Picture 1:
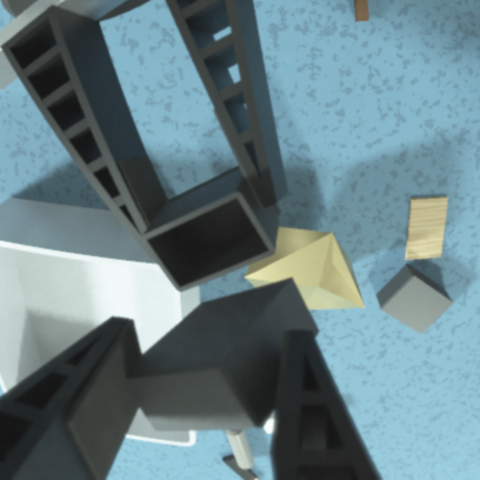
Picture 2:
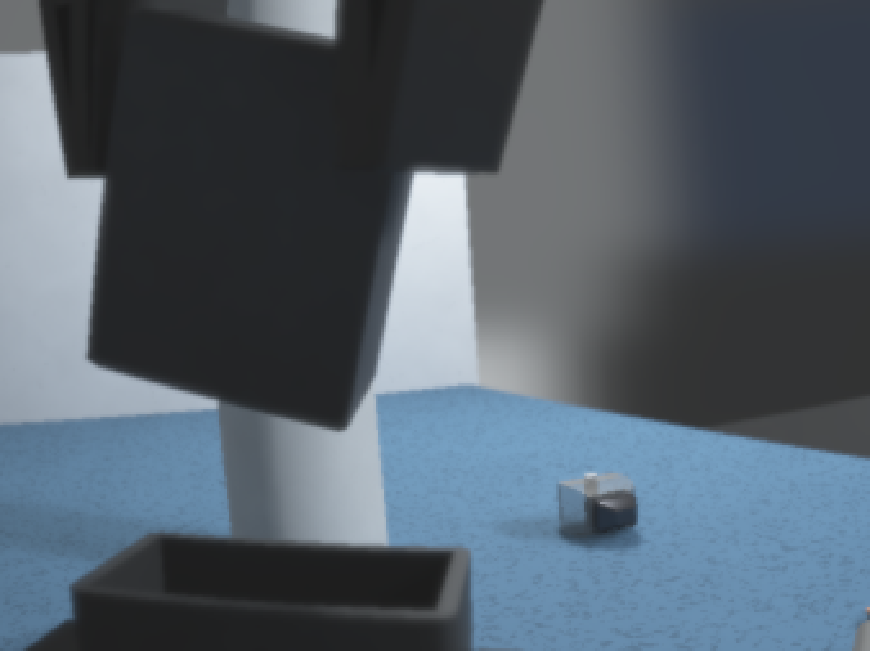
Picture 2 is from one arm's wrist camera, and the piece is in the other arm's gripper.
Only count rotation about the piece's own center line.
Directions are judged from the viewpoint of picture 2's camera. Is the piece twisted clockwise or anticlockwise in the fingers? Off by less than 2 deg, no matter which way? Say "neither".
anticlockwise
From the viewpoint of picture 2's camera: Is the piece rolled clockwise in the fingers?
no
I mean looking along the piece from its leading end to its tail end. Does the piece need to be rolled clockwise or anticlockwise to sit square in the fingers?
anticlockwise
